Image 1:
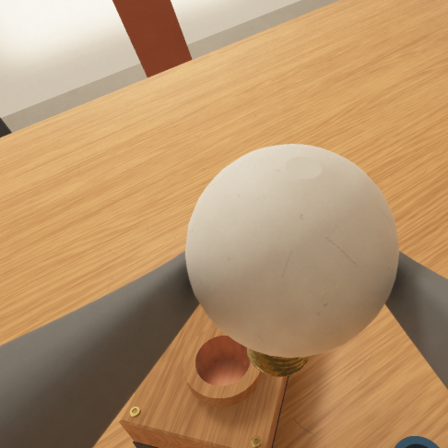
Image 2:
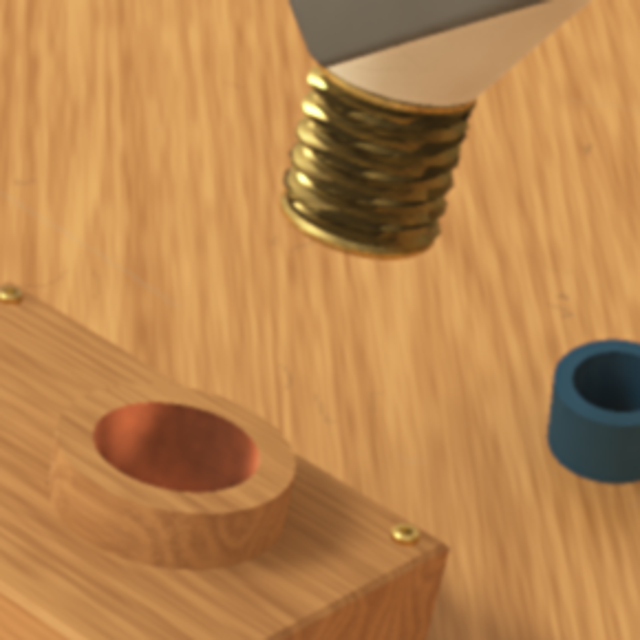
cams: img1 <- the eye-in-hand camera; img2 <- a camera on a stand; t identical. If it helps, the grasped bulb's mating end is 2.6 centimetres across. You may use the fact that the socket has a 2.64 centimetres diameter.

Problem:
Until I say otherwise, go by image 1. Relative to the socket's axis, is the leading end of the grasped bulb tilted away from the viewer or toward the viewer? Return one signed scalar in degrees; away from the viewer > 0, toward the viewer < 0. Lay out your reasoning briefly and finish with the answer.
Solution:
Leading end at [279, 347]
50 mm back along its center line: [289, 271]
If it were straight, that would be at [284, 266]
The difference has a component of 5.0 px toward the viewer
At about 2.57 px/mm, that's 5.0 / 2.57 = 1.9 mm
Its rear end leans asin(1.9 / 50) = 2° that way, so its leading end points away from the viewer
Final answer: 2
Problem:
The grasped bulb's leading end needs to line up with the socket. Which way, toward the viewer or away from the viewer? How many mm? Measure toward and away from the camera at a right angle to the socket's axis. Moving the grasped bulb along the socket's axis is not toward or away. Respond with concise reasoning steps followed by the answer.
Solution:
Image 1: leading end at [279, 347], socket at [223, 359]
Image 2: leading end at [356, 223], socket at [176, 446]
Let g be the gap along the axis, d the offset away from image 1's camera, and s the offset to the right in image 1
s ≈ 24.5 mm
In image 1 it looks -0.1 mm out along the axis: 0.46 g + 0.88 d - 0.12 s = -0.1
In image 2 it looks 39.0 mm out along the axis: 0.86 g + 0.16 d + 0.49 s = 39.0
Solving: g = 34.1 mm, d = -14.6 mm
Final answer: Away, 14.6 mm
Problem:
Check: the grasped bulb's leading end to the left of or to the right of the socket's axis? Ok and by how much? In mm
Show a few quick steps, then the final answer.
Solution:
Leading end at [279, 347], socket at [223, 359]
Gap along the axis ≈ 34.1 mm
Pushed straight in, it lands at [276, 383]
Its miss has a component of 52.0 px to the right
Scale that way ≈ 2.12 px/mm
Offset = 52.0 / 2.12 = 24.5 mm
Final answer: Right, 24.5 mm
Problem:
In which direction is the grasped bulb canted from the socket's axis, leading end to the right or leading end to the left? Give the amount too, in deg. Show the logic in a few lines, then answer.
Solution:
Leading end at [279, 347]
50 mm back along its center line: [289, 271]
If it were straight, that would be at [284, 266]
The difference has a component of 4.1 px to the right
At about 3.3 px/mm, that's 4.1 / 3.3 = 1.2 mm
Its rear end leans asin(1.2 / 50) = 1° that way, so its leading end points to the left
Final answer: Left, 1°
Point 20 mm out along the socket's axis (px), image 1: [219, 338]
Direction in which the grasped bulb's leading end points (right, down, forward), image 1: [-0.09, 0.65, 0.76]
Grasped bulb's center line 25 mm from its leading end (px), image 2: [396, 73]
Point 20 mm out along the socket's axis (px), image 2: [196, 334]
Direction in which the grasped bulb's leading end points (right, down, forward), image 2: [-0.23, 0.79, 0.56]
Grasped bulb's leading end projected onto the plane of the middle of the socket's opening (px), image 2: [315, 411]
